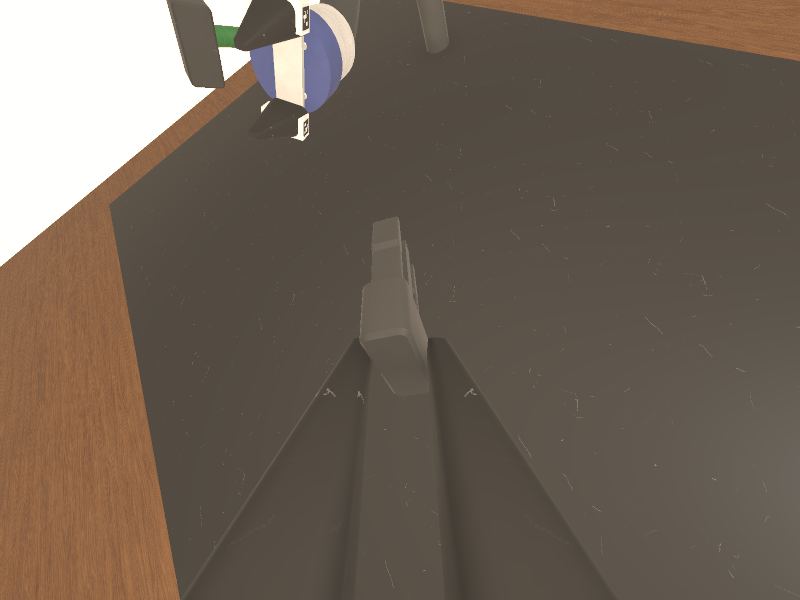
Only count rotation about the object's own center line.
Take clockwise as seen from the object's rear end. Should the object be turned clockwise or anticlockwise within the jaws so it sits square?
clockwise

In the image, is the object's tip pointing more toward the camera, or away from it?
away

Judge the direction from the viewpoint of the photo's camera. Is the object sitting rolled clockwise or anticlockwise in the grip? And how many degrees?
anticlockwise, 15 degrees
